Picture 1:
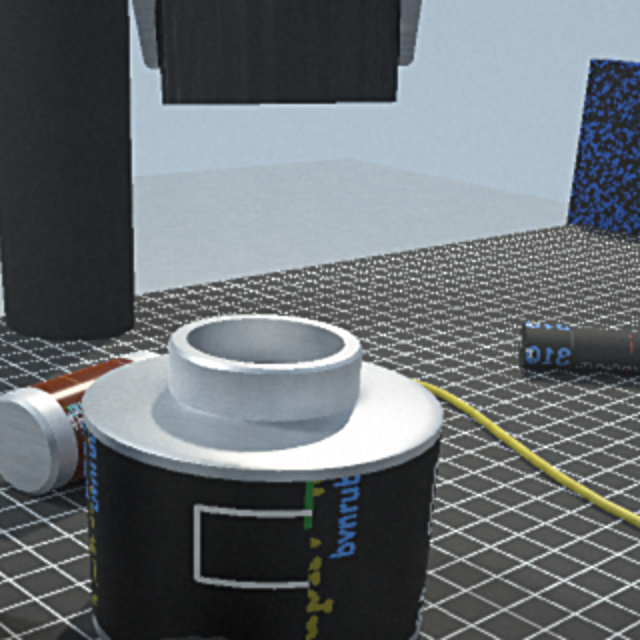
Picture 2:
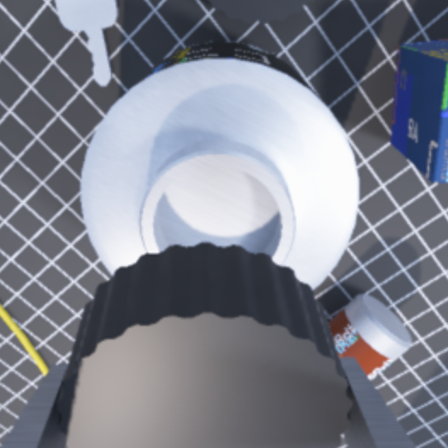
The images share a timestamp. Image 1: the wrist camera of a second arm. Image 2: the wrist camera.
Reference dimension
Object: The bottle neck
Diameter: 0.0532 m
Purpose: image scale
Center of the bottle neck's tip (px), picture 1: (266, 339)
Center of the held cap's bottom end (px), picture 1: (280, 103)
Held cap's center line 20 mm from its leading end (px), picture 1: (277, 16)
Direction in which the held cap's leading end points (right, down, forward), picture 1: [0.01, 0.92, 0.38]
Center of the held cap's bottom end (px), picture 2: (203, 348)
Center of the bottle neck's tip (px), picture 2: (217, 230)
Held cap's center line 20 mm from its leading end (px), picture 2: (205, 413)
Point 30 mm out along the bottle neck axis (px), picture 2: (214, 272)
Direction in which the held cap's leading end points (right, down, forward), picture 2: [-0.03, -0.61, 0.79]
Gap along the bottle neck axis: 59.7 mm
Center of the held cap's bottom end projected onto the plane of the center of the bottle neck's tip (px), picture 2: (212, 242)
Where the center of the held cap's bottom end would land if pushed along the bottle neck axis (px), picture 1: (272, 335)
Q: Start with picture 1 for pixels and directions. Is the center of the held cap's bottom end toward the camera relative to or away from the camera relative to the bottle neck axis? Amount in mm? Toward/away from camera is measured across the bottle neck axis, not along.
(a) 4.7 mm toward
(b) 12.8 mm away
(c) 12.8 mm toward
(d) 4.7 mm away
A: d
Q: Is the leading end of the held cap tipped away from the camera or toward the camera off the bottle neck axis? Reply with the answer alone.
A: Toward
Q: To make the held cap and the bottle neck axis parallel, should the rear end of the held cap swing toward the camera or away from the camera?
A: Toward
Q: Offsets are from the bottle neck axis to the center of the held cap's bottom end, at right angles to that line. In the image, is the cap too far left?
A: No
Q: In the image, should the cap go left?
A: Yes
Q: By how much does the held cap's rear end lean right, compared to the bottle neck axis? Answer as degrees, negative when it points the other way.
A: -3
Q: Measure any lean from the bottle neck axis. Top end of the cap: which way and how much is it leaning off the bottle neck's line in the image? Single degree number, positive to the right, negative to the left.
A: -3°
